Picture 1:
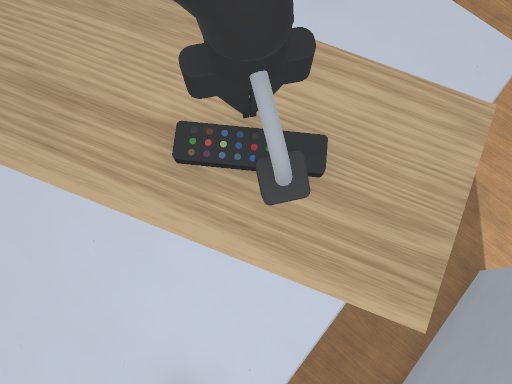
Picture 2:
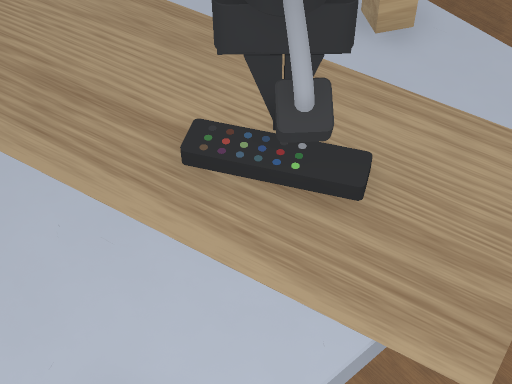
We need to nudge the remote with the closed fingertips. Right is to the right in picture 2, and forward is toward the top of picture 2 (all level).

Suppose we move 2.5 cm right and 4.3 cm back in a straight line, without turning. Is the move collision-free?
No.
